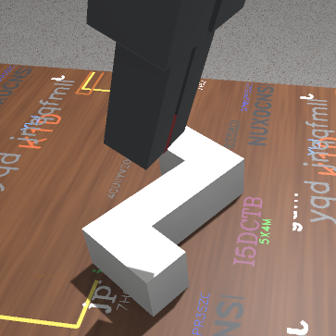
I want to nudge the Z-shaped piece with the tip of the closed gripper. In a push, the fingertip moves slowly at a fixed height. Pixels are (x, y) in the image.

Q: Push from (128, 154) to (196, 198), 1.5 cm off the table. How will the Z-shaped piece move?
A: It slides, and turns clockwise by about 35° (seen from above).
